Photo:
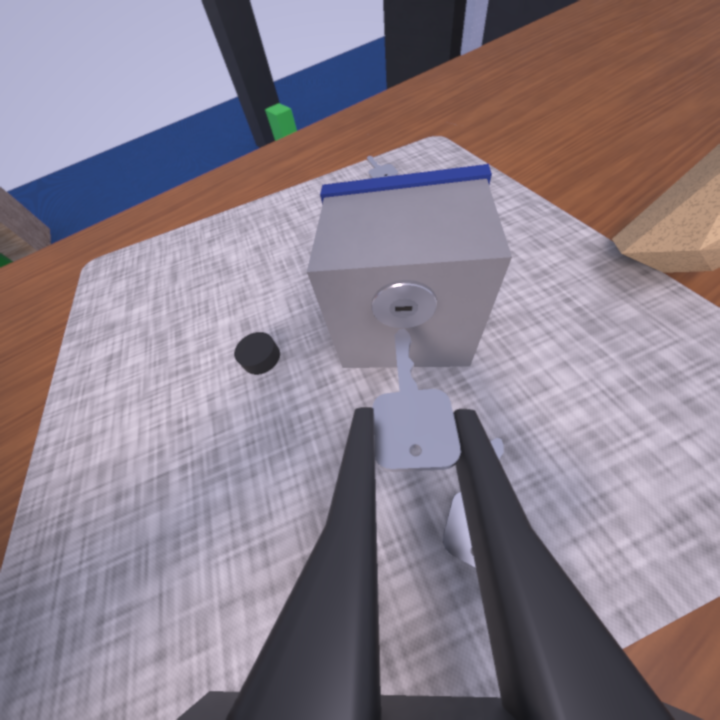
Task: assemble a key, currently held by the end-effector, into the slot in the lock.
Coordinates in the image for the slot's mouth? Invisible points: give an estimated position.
(403, 308)

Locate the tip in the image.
(402, 330)

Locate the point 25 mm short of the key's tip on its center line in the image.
(407, 378)

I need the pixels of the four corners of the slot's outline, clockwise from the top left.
(395, 306), (412, 305), (412, 310), (395, 311)

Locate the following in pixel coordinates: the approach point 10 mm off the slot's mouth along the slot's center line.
(404, 325)

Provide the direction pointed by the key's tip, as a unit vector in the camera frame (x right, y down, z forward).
[0.02, -0.81, 0.59]

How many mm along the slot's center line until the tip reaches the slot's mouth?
11 mm

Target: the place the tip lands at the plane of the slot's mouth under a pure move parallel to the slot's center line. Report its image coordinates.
(401, 311)

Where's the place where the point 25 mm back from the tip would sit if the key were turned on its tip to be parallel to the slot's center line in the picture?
(403, 381)

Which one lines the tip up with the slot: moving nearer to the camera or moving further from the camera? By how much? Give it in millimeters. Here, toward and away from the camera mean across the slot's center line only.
2 mm nearer

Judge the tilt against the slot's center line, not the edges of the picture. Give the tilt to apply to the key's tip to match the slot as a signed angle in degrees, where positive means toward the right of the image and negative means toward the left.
+4°

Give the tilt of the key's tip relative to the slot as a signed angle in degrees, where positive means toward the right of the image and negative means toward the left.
-4°

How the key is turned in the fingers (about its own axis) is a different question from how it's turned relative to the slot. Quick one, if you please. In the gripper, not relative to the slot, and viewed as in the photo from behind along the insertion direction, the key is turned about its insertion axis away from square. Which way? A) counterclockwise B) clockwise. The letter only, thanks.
A

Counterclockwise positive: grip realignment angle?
-12°

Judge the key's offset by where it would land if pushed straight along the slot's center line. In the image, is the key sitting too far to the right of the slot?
No

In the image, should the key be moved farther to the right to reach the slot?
Yes

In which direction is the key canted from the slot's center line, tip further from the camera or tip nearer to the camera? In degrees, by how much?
5° further

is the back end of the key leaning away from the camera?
no
